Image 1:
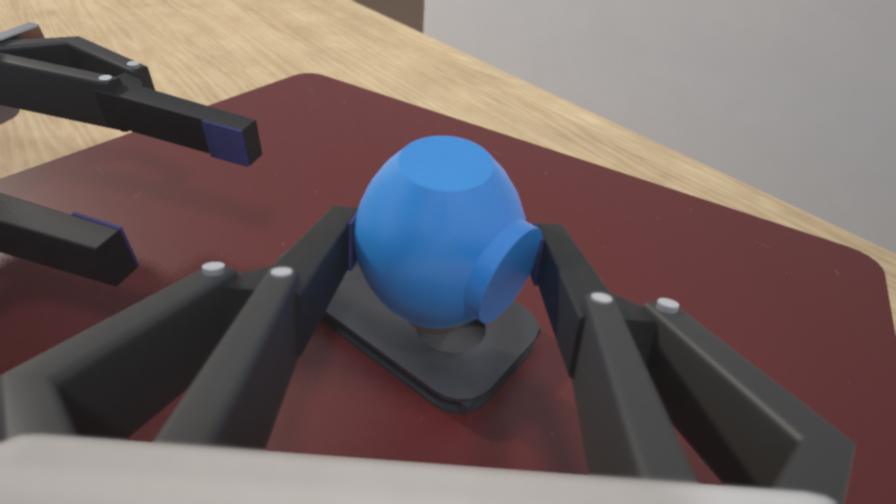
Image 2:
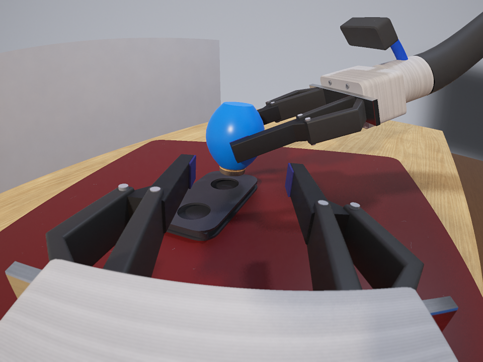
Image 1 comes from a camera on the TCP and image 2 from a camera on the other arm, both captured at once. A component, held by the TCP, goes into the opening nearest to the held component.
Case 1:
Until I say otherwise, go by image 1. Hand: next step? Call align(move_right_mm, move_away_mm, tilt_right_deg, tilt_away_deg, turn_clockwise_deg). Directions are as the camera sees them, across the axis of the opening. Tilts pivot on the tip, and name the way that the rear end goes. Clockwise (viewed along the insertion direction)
align(6.7, 7.0, 1, 6, 0)
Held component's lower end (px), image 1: (435, 308)
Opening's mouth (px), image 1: (451, 324)
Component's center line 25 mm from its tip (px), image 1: (438, 262)
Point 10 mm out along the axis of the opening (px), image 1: (453, 307)
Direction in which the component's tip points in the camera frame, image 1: [-0.07, 0.71, 0.70]
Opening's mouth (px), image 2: (224, 183)
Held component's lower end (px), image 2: (232, 171)
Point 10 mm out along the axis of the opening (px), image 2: (224, 174)
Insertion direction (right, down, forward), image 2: [0.01, 0.92, 0.40]
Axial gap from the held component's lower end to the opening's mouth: 15.2 mm
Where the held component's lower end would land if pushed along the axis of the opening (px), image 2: (232, 185)
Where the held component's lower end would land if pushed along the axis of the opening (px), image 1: (433, 336)
